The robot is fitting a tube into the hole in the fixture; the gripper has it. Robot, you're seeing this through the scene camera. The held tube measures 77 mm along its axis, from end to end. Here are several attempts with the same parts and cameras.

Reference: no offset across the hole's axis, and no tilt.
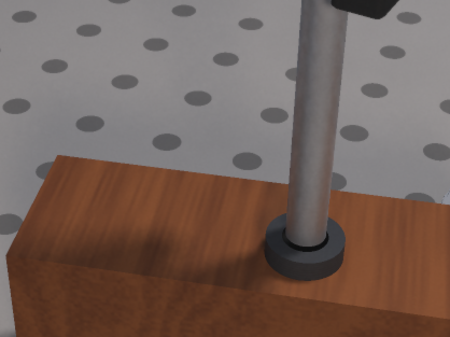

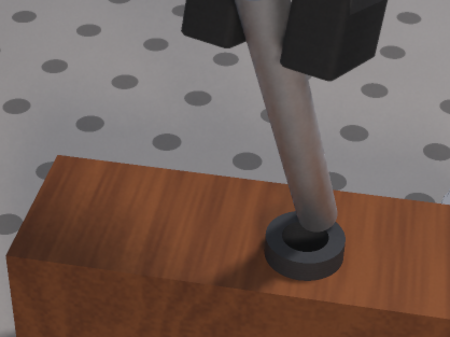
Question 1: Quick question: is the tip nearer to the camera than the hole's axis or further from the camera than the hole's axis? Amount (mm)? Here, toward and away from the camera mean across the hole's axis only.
further, 5.2 mm
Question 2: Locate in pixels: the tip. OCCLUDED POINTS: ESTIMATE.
(317, 214)
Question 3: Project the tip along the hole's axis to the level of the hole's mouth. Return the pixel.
(316, 221)
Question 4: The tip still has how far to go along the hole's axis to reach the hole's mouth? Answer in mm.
2.0 mm

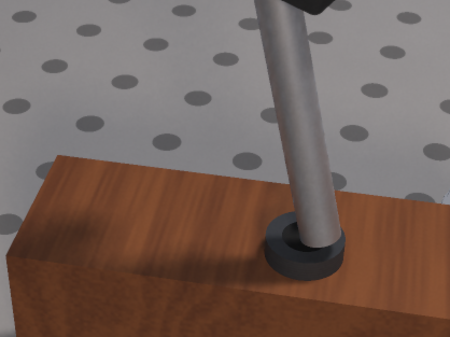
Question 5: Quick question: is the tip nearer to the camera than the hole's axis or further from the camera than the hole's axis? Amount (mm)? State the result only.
nearer, 3.0 mm
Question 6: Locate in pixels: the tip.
(320, 235)
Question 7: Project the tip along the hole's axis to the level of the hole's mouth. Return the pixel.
(319, 247)
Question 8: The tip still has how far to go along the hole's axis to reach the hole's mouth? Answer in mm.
3.3 mm

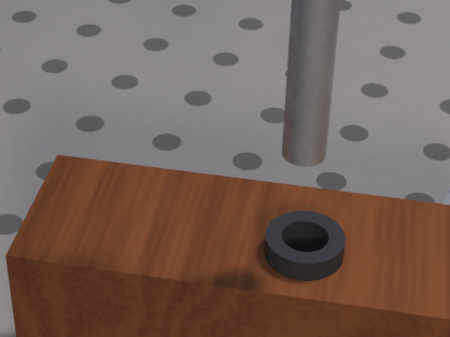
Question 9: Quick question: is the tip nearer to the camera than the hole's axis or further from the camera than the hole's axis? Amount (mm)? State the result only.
nearer, 5.0 mm
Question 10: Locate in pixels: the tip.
(303, 153)
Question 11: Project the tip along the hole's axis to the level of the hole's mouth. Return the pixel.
(296, 251)
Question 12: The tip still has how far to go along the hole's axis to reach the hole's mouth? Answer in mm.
25.0 mm
